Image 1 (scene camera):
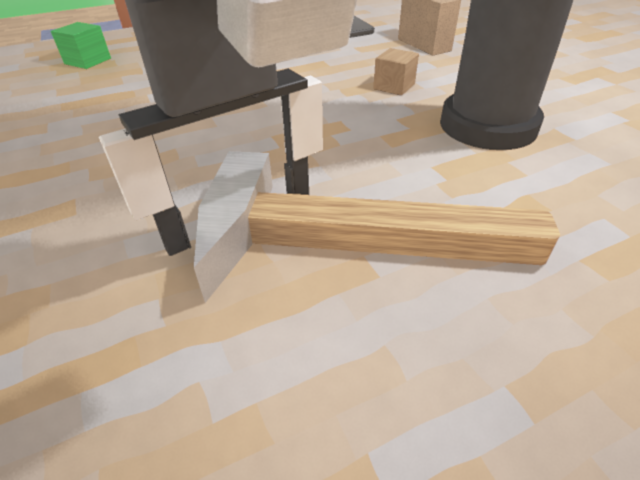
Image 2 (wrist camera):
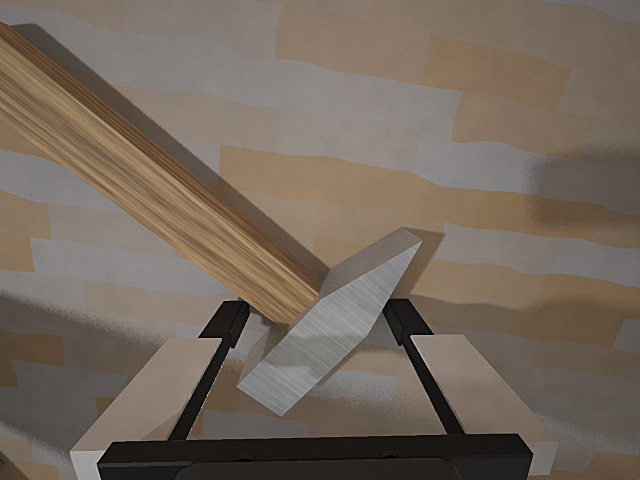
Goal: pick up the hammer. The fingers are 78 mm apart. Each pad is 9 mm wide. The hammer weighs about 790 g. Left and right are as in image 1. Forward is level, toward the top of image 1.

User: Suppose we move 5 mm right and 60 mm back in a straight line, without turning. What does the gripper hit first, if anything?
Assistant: The hammer
